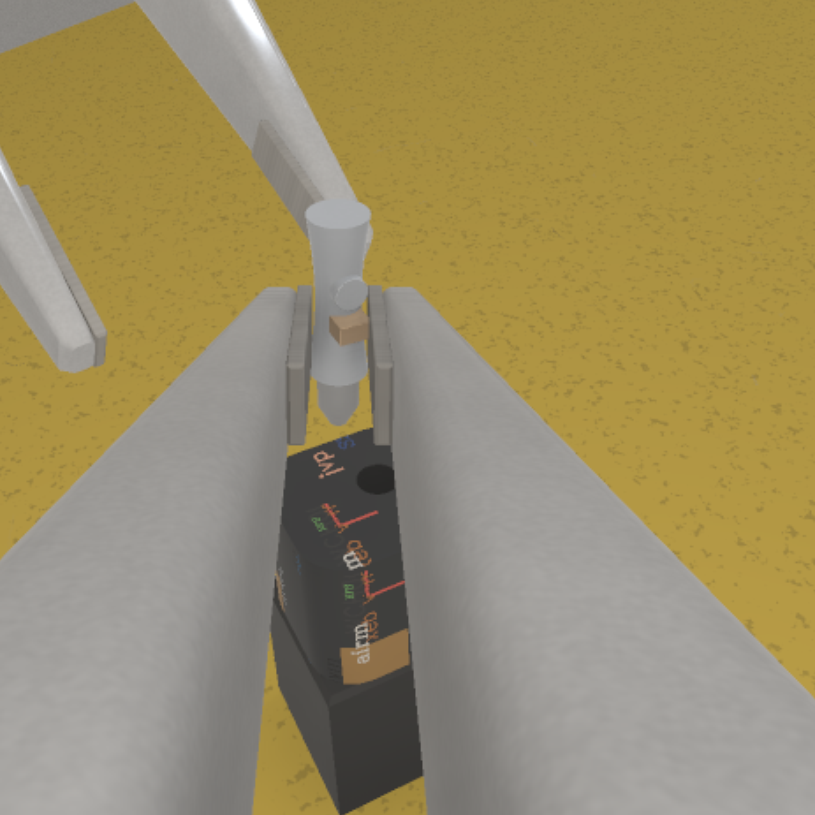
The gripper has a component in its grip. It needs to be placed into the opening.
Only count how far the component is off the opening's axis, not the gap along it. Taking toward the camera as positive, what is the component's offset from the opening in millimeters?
-3.4 mm
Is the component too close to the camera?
No.
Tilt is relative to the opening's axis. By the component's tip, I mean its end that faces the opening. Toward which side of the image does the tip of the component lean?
Left
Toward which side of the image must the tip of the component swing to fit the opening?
Right
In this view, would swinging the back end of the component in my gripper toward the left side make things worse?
No
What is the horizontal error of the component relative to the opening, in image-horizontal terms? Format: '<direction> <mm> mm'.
left 5.9 mm
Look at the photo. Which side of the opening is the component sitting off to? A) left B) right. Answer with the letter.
A
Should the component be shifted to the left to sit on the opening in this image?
No
